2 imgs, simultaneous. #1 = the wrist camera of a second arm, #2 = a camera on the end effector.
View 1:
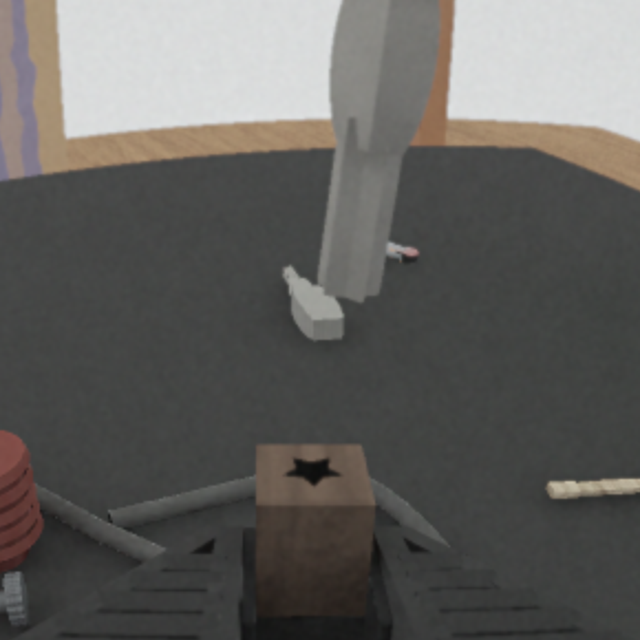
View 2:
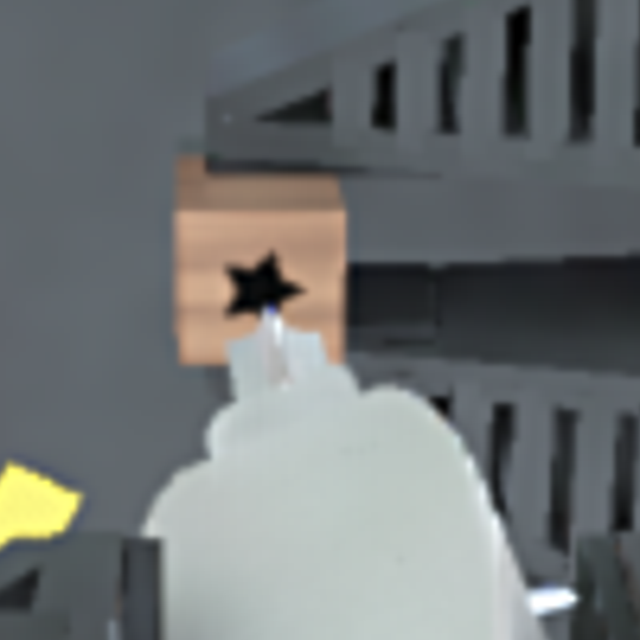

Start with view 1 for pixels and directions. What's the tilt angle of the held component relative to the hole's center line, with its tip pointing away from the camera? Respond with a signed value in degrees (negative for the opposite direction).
1
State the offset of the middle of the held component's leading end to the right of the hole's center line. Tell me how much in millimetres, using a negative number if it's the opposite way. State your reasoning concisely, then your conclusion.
Tip at (346, 292), hole at (312, 470)
Gap along the axis ≈ 21.7 mm
Pushed straight in, it lands at (337, 470)
Its miss has a component of 24.7 px to the right
Scale that way ≈ 8.55 px/mm
Offset = 24.7 / 8.55 = 2.9 mm
So: 2.9
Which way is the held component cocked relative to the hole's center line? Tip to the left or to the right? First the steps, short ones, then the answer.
Tip at (346, 292)
20 mm back along its center line: (375, 103)
If it were straight, that would be at (353, 101)
The difference has a component of 21.9 px to the right
At about 10.31 px/mm, that's 21.9 / 10.31 = 2.1 mm
Its back end leans asin(2.1 / 20) = 6° that way, so its tip points to the left
So: Left
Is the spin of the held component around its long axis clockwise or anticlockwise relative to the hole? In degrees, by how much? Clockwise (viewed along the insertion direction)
23° anticlockwise
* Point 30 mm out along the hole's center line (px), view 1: (321, 213)
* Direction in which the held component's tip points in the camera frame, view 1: [-0.10, 0.83, 0.55]
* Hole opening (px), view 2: (260, 290)
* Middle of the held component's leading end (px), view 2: (272, 351)
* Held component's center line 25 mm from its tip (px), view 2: (300, 455)
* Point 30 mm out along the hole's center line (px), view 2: (276, 433)
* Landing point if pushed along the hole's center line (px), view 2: (261, 256)
